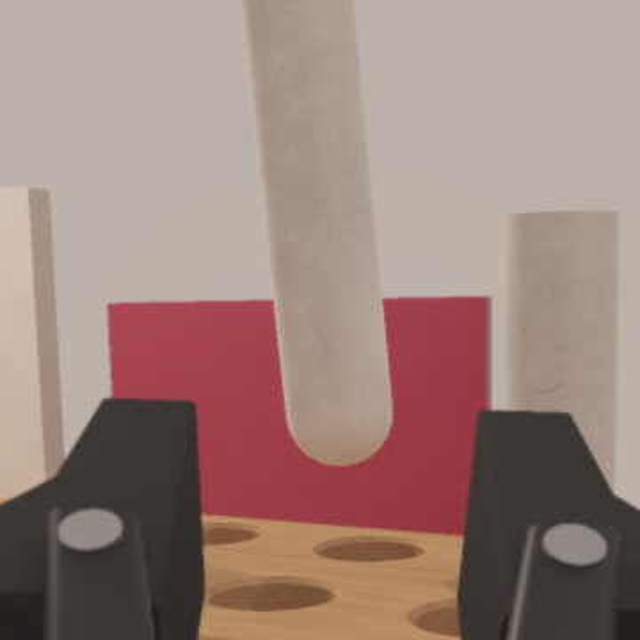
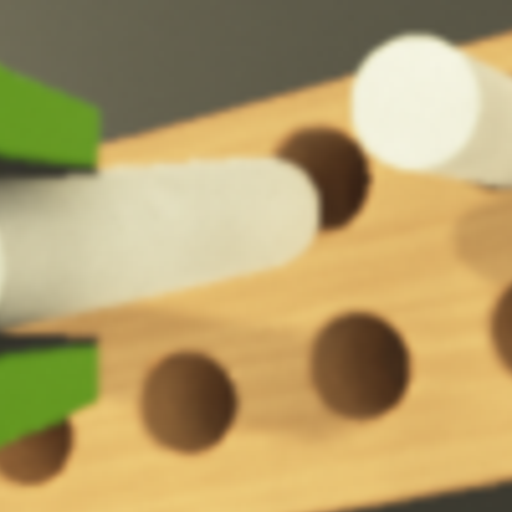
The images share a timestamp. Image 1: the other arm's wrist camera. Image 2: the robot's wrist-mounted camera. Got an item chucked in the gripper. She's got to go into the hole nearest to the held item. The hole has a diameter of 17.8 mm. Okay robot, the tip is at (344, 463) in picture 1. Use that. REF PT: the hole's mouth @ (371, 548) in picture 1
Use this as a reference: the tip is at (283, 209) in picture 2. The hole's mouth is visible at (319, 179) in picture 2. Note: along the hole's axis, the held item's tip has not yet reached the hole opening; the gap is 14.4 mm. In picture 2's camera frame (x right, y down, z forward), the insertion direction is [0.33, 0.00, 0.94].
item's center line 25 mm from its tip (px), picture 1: (328, 304)
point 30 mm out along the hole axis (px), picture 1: (368, 362)
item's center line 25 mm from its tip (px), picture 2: (217, 219)
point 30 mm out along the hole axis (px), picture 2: (252, 170)
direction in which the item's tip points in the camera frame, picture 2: [0.36, -0.08, 0.93]
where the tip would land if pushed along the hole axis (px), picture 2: (314, 212)
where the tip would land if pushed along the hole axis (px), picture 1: (346, 553)
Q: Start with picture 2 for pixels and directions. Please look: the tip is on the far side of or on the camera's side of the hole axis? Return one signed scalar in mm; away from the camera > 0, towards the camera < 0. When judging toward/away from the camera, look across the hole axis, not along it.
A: 0.2
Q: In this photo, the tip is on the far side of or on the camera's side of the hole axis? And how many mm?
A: 0.2 mm to the far side
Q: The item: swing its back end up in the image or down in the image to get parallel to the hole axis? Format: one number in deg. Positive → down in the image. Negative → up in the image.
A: -5
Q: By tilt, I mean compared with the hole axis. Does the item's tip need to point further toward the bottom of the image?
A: Yes
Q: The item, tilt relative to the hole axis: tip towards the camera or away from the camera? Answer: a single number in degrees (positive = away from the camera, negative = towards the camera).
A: -1
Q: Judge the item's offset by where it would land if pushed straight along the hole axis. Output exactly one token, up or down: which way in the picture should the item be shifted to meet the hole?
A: up
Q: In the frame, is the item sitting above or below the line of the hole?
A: Below
